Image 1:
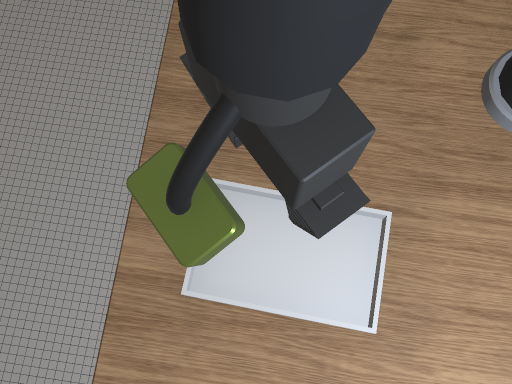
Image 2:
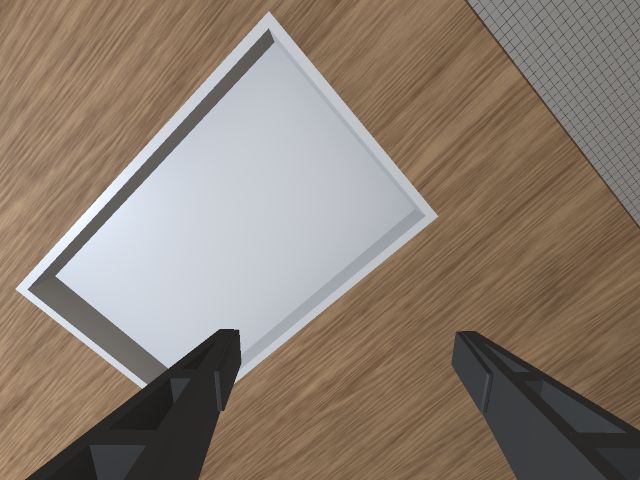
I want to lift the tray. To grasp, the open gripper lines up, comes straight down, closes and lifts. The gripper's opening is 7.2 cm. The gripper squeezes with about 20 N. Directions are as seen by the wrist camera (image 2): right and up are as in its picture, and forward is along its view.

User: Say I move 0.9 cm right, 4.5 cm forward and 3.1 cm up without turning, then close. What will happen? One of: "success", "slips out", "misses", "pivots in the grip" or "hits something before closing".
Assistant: success
